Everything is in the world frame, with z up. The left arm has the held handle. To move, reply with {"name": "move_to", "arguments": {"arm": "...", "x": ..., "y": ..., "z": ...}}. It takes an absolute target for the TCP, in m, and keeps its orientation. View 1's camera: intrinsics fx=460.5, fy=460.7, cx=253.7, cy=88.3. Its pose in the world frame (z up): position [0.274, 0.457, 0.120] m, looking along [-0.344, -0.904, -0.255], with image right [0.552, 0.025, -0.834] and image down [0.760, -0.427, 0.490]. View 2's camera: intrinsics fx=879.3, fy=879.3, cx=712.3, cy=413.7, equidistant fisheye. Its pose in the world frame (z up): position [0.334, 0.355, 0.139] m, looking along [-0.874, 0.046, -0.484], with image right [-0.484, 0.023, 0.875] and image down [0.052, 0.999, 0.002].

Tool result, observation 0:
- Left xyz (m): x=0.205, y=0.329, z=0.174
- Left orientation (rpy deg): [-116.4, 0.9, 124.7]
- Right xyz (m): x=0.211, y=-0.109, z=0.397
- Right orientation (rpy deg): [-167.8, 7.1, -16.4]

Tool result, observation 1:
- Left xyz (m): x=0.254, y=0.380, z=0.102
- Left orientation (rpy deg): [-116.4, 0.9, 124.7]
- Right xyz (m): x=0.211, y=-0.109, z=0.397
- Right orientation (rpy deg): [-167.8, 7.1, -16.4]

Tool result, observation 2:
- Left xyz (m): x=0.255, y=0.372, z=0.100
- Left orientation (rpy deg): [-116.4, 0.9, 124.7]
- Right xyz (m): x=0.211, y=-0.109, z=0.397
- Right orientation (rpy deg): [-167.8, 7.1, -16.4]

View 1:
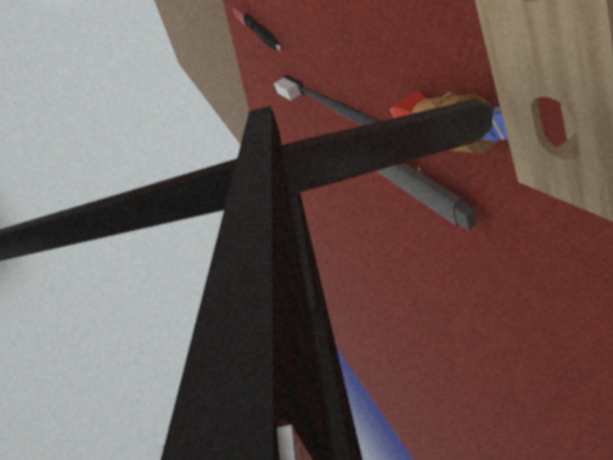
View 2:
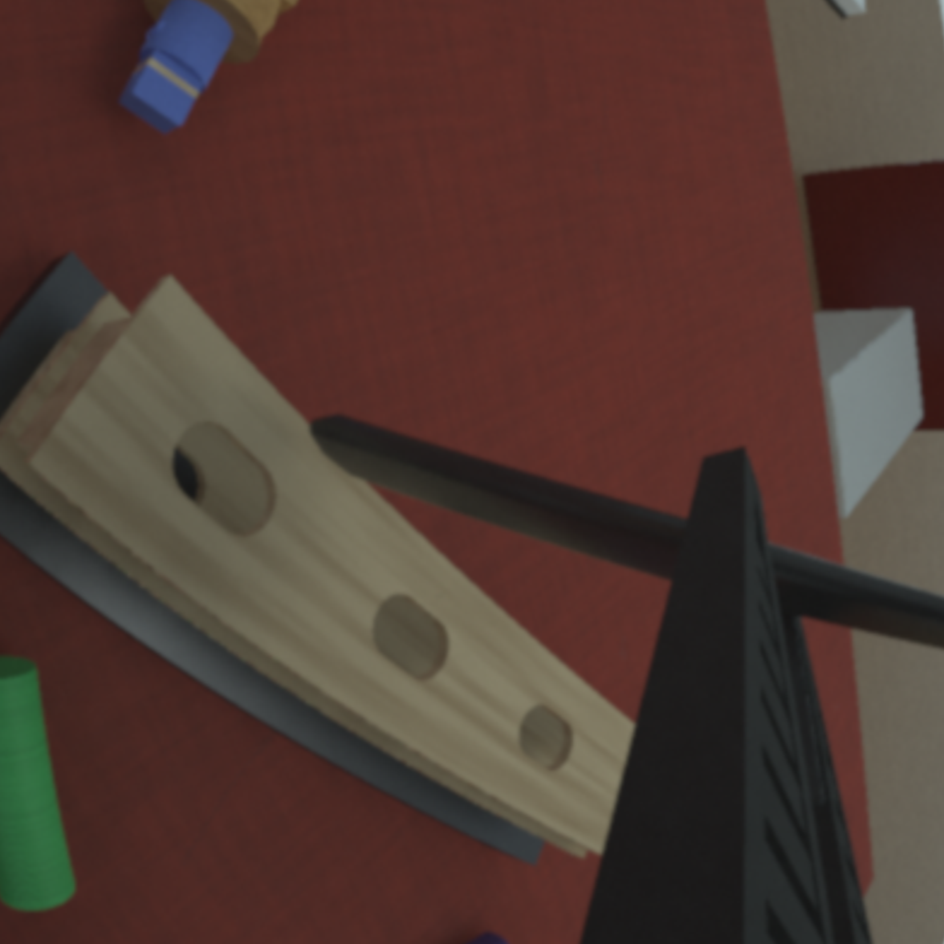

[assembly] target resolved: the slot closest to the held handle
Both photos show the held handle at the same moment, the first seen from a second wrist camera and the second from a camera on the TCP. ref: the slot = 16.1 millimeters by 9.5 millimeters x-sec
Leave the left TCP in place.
{"name": "move_to", "arguments": {"arm": "left", "x": 0.255, "y": 0.372, "z": 0.100}}
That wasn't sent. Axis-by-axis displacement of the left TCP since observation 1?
x=0.001, y=-0.008, z=-0.002
